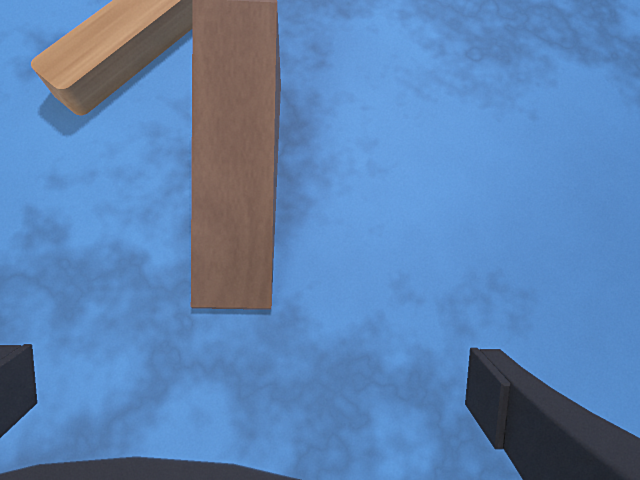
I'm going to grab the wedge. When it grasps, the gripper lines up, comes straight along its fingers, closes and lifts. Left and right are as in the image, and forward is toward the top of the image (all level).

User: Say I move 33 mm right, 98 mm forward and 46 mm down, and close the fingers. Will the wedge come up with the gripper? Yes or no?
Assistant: No

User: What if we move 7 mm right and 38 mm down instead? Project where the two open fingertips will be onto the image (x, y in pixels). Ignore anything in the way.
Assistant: [120, 381] and [447, 383]

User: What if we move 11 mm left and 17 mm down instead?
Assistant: [26, 377] and [407, 379]

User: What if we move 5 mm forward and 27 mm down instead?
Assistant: [85, 363] and [435, 365]
